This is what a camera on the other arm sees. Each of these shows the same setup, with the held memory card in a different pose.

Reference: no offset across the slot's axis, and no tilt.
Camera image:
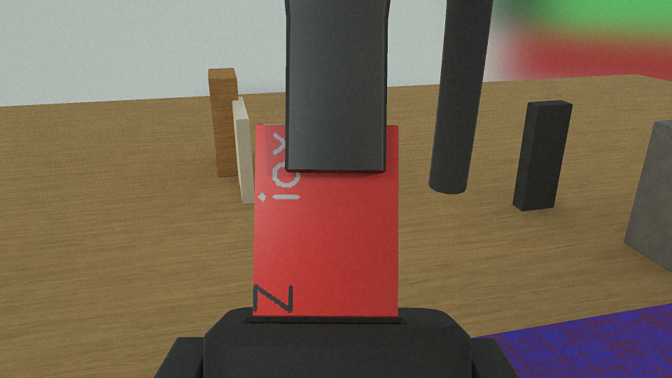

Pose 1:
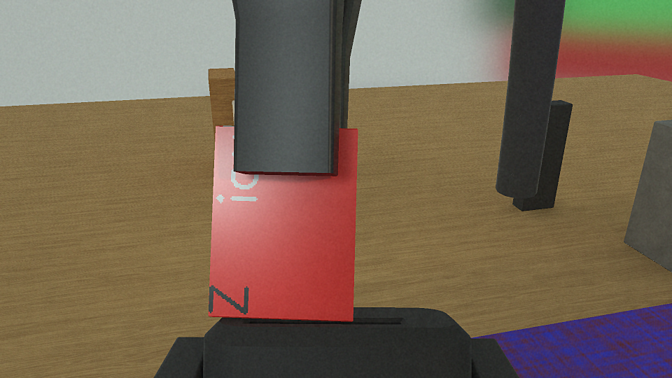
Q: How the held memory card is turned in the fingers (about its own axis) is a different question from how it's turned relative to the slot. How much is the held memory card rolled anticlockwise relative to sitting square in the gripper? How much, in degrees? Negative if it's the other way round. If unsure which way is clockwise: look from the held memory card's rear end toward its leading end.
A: 6
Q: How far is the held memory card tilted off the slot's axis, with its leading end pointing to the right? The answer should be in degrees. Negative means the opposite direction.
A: -1
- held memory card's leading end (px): (281, 318)
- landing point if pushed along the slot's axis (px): (281, 320)
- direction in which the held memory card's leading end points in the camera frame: [-0.03, 1.00, -0.05]

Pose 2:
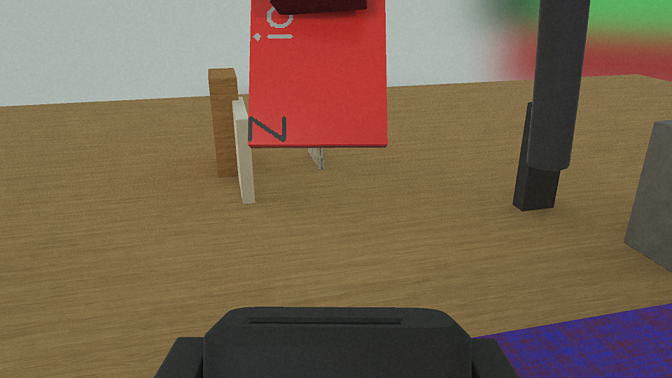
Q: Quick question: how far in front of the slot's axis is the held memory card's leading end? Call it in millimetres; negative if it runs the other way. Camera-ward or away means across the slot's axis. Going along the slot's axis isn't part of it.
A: -2
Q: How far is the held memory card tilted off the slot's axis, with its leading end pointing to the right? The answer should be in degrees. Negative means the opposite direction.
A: 0
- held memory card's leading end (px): (317, 146)
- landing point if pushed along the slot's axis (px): (315, 318)
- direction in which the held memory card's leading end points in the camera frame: [0.00, 0.99, -0.14]

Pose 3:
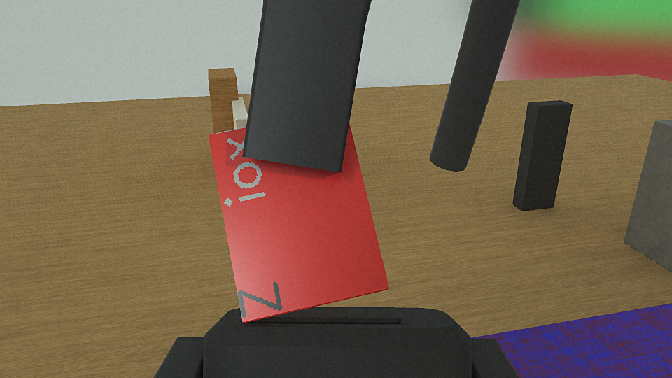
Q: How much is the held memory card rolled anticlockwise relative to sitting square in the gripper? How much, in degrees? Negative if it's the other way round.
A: 3
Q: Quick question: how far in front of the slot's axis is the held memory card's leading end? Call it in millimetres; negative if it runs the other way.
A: 3
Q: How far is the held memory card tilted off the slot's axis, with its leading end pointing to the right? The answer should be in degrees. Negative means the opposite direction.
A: 13
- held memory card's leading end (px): (316, 306)
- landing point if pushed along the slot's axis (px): (316, 324)
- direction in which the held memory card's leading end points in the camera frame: [0.22, 0.96, -0.19]

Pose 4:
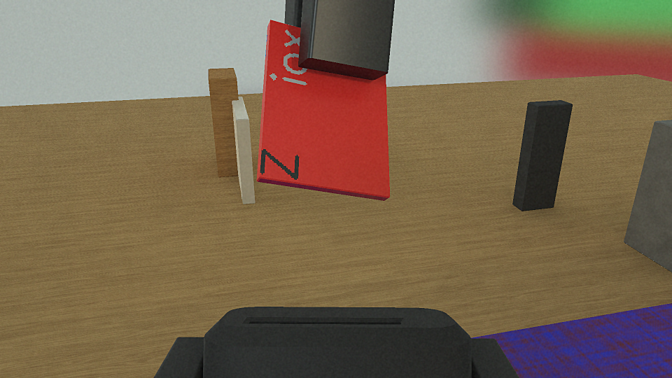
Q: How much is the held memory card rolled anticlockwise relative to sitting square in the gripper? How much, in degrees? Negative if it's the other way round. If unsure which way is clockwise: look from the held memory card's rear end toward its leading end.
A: -1
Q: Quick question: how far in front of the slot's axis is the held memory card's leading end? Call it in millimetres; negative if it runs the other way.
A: -2
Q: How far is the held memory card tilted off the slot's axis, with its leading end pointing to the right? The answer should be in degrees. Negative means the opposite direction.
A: 0
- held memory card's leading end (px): (325, 190)
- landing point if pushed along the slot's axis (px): (324, 318)
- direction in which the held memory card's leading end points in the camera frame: [-0.01, 0.93, -0.36]

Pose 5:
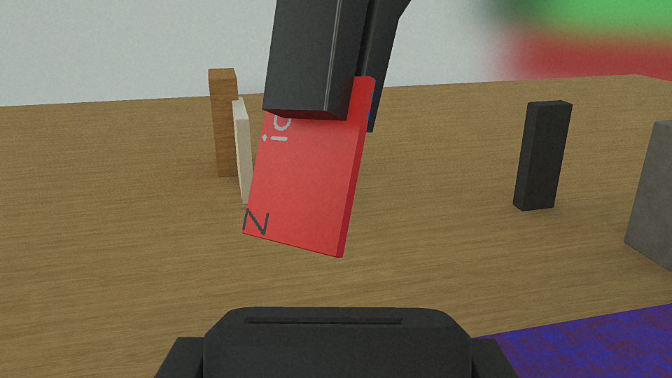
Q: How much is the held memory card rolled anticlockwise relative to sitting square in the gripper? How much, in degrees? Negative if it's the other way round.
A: 0
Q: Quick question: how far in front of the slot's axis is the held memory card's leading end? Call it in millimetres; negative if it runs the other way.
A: -10
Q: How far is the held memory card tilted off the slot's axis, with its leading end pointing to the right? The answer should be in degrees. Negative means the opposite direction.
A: -10
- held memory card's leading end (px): (288, 244)
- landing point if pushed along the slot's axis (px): (287, 309)
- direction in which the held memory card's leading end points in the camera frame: [-0.19, 0.98, -0.05]

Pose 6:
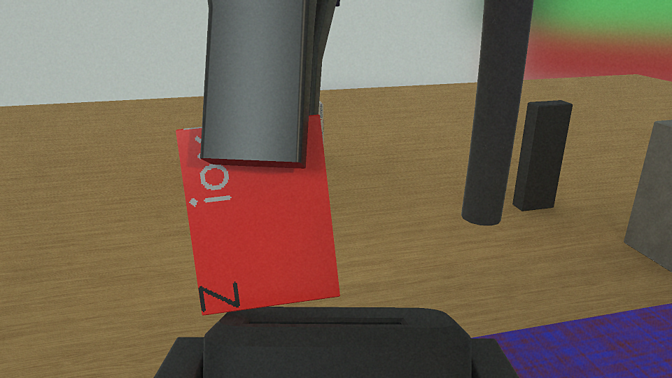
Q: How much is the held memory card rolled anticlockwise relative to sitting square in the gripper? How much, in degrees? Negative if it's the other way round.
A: 9
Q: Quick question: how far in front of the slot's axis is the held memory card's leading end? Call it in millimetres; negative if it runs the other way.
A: -5
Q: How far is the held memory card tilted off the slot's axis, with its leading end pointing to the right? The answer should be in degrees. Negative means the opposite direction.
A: 7
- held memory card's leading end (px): (272, 304)
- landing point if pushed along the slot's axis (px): (272, 314)
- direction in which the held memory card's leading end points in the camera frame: [0.11, 0.99, 0.10]
